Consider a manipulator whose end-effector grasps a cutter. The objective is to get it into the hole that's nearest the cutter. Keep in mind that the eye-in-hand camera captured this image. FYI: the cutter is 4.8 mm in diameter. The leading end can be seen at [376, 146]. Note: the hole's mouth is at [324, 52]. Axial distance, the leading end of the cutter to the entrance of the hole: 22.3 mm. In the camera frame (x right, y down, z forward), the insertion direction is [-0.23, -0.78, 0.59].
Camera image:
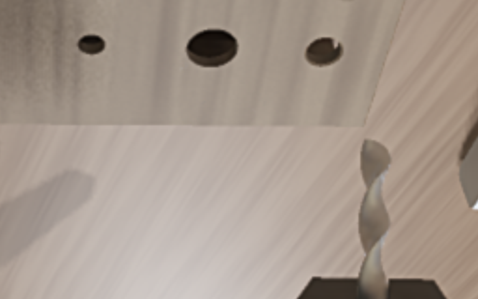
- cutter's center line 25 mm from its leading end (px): [373, 281]
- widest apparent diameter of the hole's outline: 36 px
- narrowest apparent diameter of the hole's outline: 26 px
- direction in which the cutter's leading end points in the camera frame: [0.00, -0.79, 0.61]
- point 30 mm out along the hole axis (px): [361, 189]
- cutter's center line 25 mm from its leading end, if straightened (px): [414, 278]
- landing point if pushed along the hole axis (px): [346, 47]
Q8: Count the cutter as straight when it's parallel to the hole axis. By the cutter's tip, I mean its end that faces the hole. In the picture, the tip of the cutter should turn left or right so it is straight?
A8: left
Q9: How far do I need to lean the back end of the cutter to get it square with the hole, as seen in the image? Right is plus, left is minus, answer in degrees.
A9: 13°
